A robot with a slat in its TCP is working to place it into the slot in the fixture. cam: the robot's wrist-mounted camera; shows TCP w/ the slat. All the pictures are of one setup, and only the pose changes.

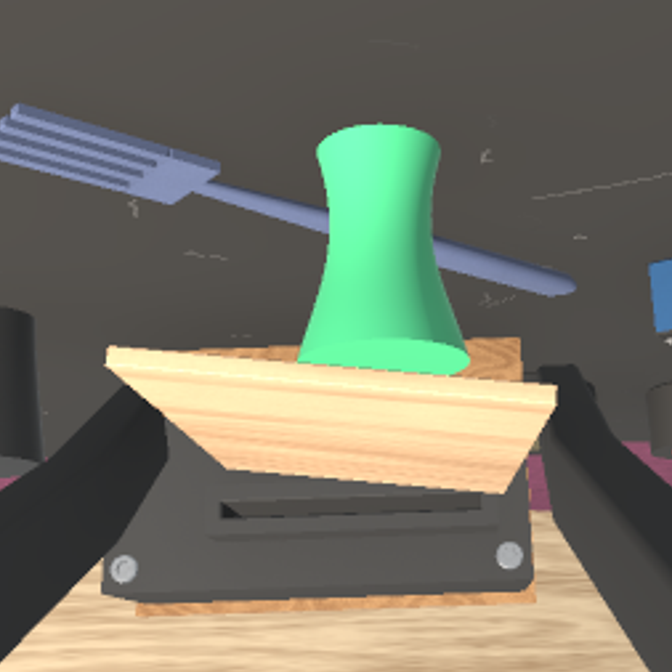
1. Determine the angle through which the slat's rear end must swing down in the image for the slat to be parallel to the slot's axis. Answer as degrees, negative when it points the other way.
-2
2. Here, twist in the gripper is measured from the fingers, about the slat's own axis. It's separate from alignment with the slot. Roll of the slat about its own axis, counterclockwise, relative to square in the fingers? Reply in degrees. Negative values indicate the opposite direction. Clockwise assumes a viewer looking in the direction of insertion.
-7
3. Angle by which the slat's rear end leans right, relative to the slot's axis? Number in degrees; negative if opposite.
2

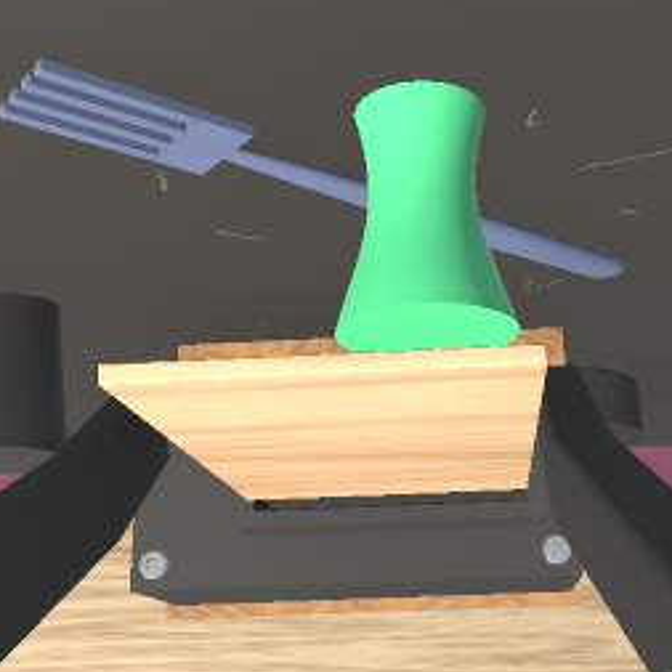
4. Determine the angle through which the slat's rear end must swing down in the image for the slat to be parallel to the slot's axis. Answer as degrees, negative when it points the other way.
0
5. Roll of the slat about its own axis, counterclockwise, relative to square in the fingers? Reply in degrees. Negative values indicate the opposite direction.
0
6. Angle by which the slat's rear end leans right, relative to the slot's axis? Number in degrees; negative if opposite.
0

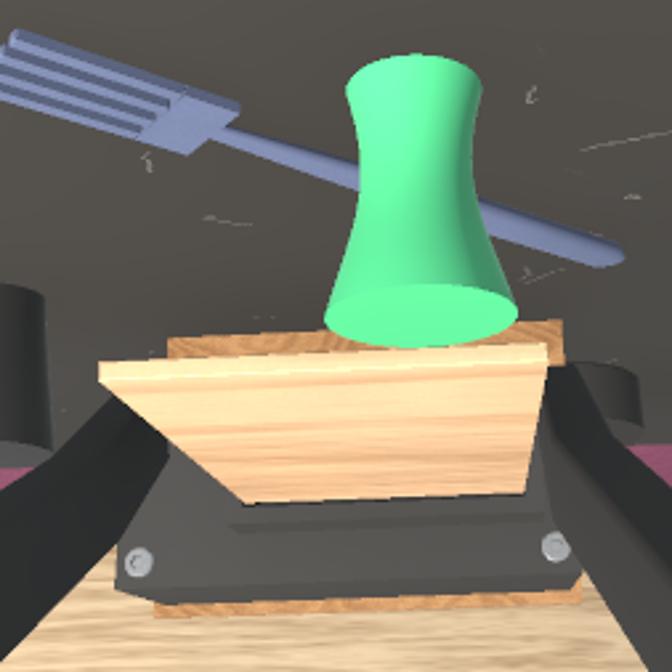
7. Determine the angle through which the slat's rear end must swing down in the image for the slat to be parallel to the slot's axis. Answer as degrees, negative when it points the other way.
0
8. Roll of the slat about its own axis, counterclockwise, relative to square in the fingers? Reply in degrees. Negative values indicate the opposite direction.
0
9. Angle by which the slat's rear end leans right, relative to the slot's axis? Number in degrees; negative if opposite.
0

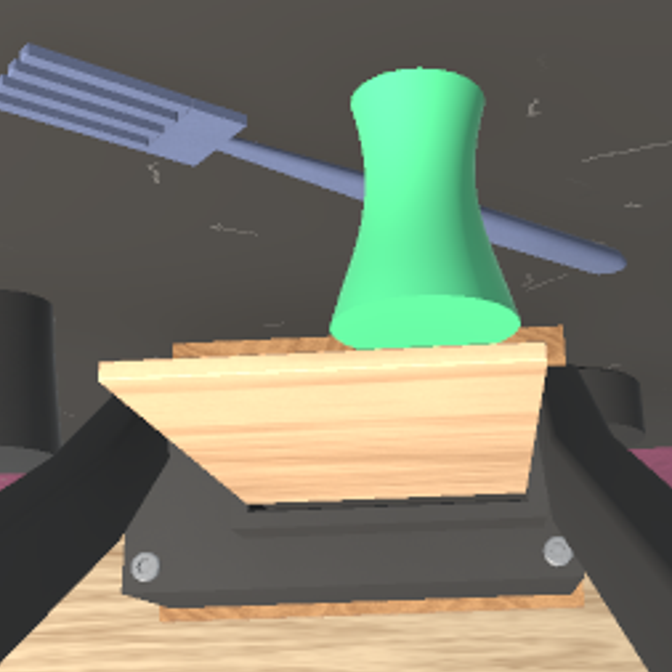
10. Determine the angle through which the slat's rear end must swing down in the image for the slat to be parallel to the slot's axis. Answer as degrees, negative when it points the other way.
0
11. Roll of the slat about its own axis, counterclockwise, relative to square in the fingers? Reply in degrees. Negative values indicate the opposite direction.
0
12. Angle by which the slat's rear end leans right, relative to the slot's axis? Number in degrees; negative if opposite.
0

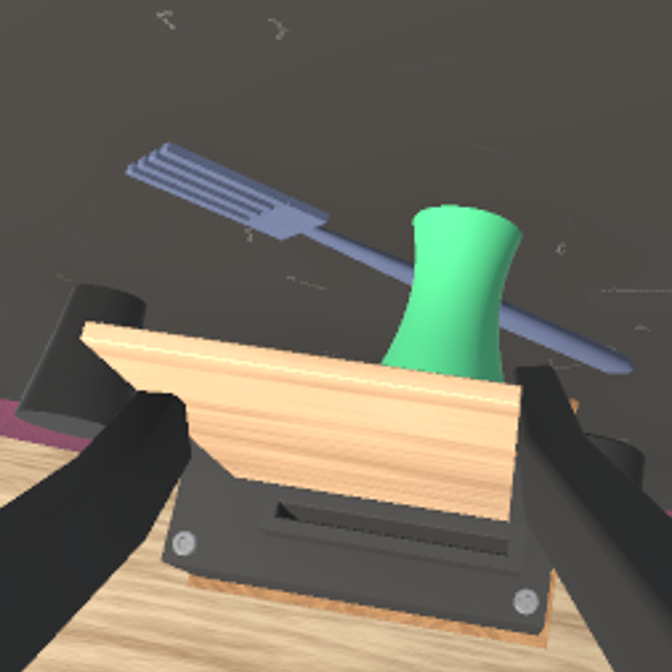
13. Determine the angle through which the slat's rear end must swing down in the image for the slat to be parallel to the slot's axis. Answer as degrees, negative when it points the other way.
0
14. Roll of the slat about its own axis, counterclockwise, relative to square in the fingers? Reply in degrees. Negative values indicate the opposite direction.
-11
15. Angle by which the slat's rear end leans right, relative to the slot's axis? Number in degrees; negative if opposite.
0

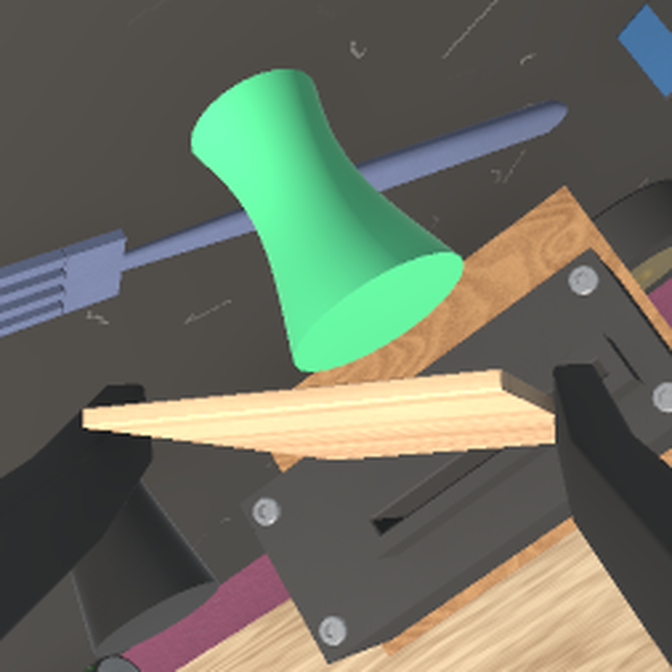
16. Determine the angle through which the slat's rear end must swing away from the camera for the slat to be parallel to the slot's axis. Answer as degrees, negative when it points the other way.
2
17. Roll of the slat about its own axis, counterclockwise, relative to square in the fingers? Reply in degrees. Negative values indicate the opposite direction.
1
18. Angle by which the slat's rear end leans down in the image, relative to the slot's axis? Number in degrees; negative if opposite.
-2

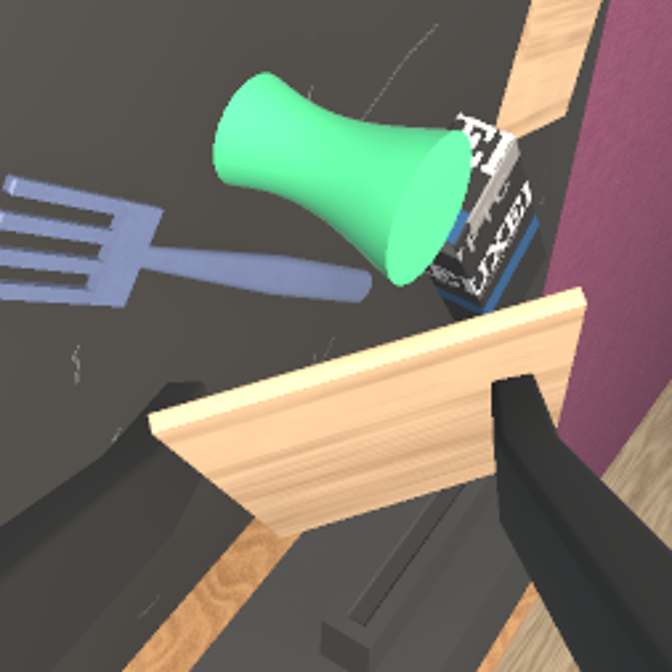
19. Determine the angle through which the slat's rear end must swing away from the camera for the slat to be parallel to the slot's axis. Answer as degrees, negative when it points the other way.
26
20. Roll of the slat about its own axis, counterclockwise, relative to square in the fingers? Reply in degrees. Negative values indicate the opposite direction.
15
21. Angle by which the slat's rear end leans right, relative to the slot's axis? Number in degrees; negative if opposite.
-4

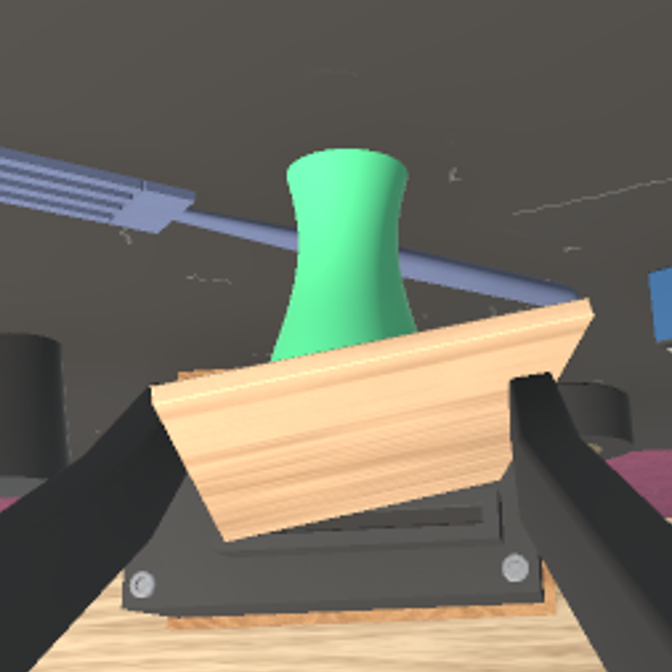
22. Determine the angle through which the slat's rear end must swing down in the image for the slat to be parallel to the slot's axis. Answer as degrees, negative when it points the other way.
3
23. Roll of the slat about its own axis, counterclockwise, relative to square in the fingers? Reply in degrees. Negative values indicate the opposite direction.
12
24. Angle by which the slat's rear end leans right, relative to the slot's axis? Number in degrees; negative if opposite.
11
